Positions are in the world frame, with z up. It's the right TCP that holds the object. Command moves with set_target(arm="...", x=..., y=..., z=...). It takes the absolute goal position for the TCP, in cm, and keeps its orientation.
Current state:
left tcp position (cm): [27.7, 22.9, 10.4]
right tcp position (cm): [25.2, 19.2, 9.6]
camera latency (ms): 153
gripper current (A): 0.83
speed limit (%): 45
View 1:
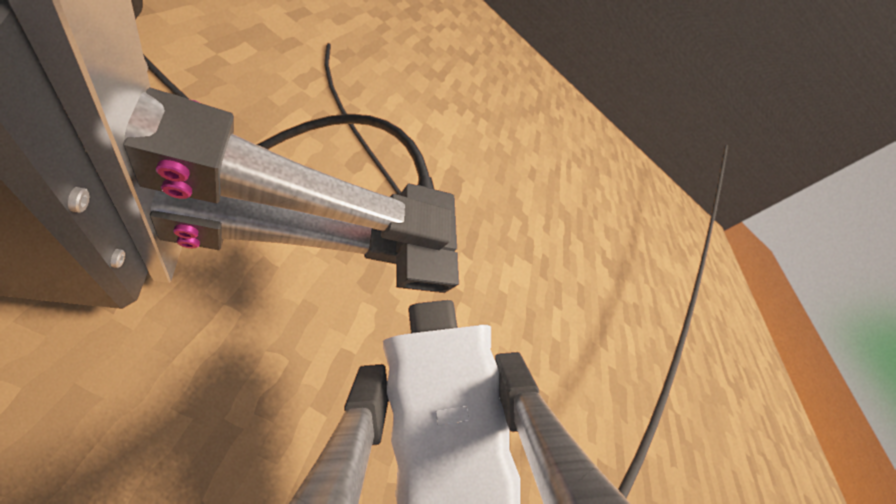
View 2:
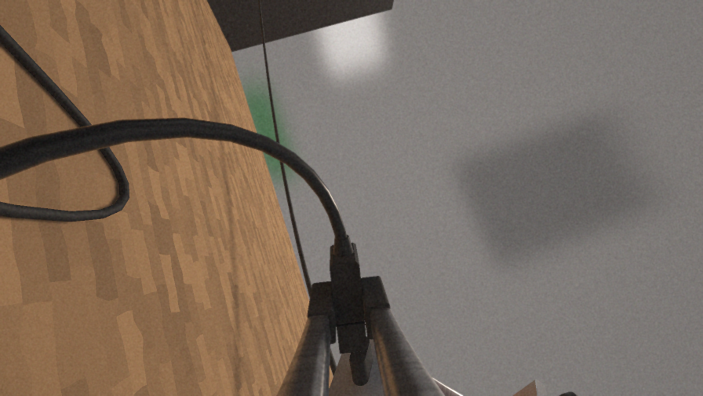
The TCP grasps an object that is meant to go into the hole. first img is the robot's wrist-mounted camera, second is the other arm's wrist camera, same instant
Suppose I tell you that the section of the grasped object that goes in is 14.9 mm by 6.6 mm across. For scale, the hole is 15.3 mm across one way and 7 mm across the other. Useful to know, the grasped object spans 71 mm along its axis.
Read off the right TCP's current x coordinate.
25.2
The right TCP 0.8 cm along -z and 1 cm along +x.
set_target(arm="right", x=26.2, y=19.2, z=8.8)
